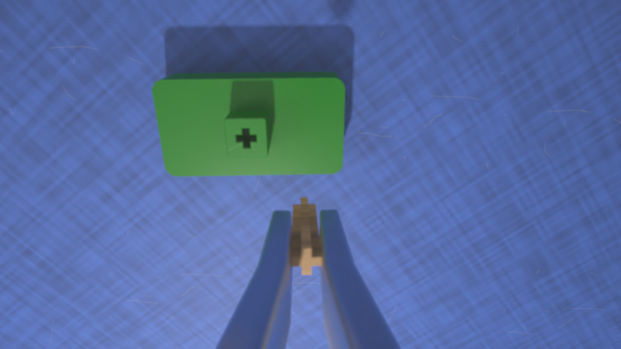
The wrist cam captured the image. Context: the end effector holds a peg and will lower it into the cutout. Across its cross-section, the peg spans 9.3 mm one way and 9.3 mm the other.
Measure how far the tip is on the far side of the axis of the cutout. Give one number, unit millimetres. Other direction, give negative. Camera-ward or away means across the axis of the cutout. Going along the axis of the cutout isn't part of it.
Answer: +13.9

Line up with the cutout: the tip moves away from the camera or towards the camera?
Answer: Towards

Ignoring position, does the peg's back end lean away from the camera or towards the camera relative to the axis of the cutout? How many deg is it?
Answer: Towards, 4 deg

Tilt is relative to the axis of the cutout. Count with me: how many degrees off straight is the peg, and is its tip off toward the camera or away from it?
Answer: 4 degrees, away from the camera.

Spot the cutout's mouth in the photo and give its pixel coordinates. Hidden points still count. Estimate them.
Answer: [246, 138]

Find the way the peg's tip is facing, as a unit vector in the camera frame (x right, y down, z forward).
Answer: [-0.03, -0.33, 0.94]

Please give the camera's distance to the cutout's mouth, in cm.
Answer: 18.0 cm

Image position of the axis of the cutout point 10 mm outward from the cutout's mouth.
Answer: [243, 145]

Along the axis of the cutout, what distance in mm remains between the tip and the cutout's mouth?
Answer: 32.6 mm

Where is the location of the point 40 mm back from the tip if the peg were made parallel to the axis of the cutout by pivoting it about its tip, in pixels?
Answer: [305, 267]

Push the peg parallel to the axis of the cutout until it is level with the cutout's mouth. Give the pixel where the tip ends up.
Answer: [303, 176]
